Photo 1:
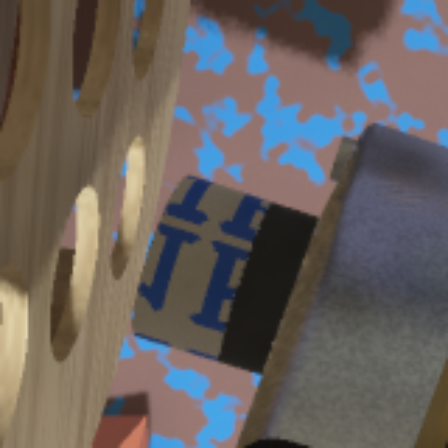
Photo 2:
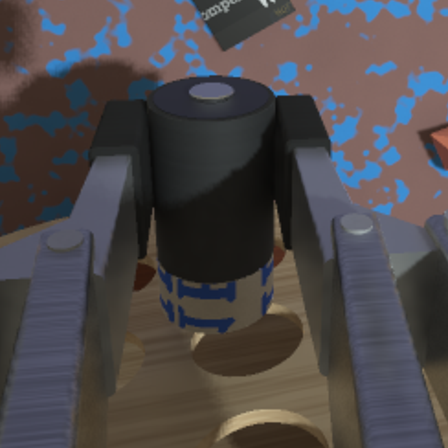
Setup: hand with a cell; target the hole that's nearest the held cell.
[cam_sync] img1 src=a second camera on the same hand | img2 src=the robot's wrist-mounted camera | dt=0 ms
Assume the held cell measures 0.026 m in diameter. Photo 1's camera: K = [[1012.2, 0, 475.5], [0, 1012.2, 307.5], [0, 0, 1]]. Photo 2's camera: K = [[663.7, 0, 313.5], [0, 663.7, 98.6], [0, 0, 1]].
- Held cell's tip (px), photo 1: (161, 255)
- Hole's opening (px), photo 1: (76, 274)
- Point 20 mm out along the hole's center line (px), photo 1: (210, 295)
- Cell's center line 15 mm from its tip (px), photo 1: (257, 285)
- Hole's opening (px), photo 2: (247, 336)
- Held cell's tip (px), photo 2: (217, 296)
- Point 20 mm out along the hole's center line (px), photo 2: (234, 263)
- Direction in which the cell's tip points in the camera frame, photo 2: [-0.03, 0.93, 0.37]
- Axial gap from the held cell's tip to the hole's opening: 12.1 mm
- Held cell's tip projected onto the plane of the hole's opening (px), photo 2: (225, 339)
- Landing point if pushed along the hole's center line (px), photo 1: (79, 241)

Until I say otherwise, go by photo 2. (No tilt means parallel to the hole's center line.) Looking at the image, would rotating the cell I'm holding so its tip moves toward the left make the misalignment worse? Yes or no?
Yes

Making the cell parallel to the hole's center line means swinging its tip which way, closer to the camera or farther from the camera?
Closer

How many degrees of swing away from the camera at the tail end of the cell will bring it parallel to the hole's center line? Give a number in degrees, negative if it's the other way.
5.2

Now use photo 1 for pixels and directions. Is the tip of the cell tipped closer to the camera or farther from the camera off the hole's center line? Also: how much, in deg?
Farther, 2.0°

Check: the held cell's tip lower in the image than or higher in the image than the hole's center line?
Higher

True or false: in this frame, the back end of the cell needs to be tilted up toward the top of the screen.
True

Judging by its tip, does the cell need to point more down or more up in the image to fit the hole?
down
